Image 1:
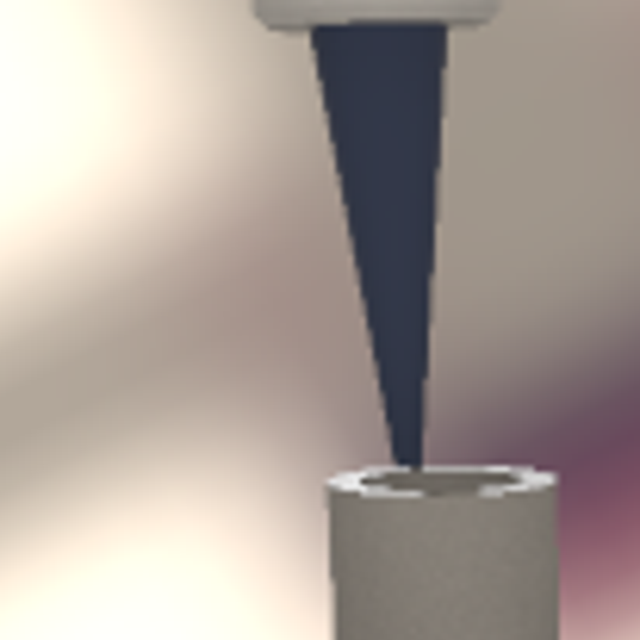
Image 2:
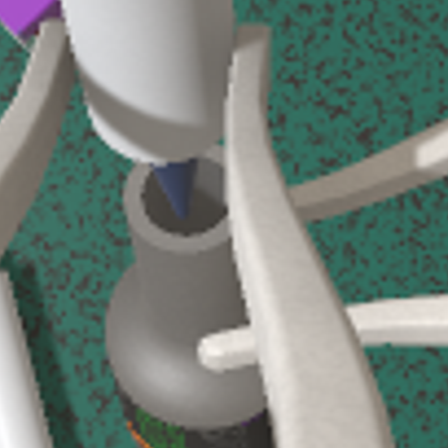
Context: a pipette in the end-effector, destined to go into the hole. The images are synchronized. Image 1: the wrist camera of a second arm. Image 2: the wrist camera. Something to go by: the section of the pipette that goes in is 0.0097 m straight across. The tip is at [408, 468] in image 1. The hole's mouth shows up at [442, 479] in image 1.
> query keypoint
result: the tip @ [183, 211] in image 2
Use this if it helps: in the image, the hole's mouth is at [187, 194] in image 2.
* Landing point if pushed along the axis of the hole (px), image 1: [408, 477]
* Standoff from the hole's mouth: 0.6 mm
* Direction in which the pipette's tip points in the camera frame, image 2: [-0.02, 0.48, 0.88]
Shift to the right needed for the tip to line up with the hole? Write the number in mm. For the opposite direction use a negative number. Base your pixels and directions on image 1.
+2.4
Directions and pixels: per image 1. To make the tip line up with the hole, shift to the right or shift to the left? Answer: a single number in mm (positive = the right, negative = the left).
+2.4
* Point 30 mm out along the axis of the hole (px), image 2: [171, 75]
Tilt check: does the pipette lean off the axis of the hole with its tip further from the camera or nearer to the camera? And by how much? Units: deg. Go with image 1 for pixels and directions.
1° nearer
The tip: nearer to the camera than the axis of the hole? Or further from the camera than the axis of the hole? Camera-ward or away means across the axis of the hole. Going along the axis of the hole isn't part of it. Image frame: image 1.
Further
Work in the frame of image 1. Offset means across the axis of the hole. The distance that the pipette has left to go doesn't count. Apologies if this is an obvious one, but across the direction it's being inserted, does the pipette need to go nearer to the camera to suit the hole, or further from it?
nearer
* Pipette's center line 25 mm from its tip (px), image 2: [168, 122]
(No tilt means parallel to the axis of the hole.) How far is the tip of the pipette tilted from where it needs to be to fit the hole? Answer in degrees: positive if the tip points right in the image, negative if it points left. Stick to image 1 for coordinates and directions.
+2°
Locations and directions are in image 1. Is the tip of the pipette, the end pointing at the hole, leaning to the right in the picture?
Yes
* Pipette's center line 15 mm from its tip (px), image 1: [394, 258]
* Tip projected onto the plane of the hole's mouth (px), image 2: [183, 214]
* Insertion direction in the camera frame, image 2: [-0.02, 0.51, 0.86]
